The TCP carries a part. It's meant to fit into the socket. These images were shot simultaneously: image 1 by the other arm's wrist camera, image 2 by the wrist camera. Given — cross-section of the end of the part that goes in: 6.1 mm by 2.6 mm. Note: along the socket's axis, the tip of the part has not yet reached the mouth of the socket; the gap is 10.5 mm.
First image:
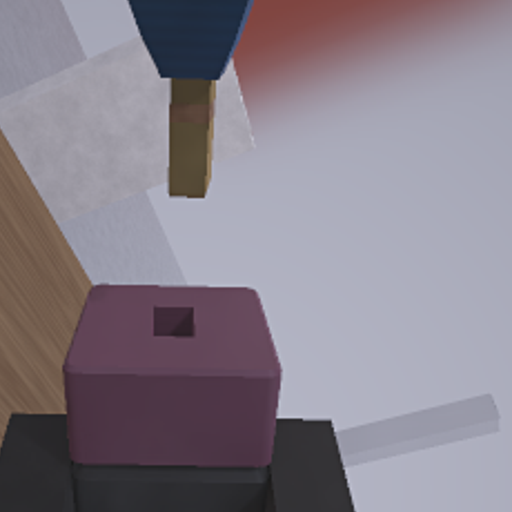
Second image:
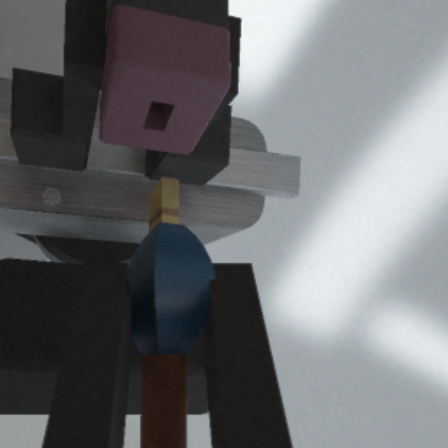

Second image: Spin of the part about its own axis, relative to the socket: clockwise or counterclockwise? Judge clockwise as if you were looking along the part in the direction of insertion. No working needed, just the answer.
Clockwise
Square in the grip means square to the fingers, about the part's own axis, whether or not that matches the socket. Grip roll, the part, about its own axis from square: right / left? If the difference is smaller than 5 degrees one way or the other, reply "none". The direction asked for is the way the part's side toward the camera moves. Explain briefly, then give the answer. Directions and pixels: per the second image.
Across its tip, its midline runs from [155, 184] to [171, 187]
Square in the fingers, that would run from [154, 185] to [172, 185]
So it's rolled about 20° right
=> Right
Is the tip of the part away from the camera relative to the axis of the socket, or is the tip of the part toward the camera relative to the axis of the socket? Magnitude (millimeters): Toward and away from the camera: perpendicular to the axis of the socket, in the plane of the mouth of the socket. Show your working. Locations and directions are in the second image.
The second image: tip at [163, 185], socket at [158, 117]
The first image: tip at [190, 189], socket at [173, 321]
Let g be the gap along the axis, d the offset away from the second image's camera, and s the offset to the right in the second image
s ≈ 0.9 mm
In the second image it looks 9.4 mm out along the axis: 0.84 g + 0.55 d = 9.4
In the first image it looks 9.5 mm out along the axis: 0.94 g - 0.34 d + 0.08 s = 9.5
Solving: g = 10.4 mm, d = 1.1 mm
=> Away, 1.1 mm
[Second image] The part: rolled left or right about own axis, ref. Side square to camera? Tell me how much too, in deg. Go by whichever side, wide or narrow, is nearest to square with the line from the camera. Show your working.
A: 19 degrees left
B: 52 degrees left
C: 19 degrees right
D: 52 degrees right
Across its tip, its midline runs from [155, 184] to [171, 187]
Square to the camera, that would run from [154, 185] to [172, 185]
So it's rolled about 19° right
=> C
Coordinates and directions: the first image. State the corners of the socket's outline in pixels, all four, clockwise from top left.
[154, 306], [193, 307], [194, 337], [151, 336]
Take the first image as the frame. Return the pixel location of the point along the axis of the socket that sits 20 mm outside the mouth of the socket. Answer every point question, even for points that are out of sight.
[178, 33]
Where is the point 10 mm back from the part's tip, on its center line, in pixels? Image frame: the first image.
[196, 24]
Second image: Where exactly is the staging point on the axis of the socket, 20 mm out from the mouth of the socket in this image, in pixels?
[157, 244]
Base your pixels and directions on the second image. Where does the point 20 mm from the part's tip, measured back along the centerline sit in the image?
[163, 316]
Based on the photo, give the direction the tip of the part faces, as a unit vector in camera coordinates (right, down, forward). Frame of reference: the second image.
[0.00, -0.99, 0.12]
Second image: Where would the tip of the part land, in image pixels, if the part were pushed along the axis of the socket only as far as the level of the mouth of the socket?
[163, 121]
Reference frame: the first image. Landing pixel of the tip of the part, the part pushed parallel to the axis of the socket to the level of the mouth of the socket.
[186, 325]
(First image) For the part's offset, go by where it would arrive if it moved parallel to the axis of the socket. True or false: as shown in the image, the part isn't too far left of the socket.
True
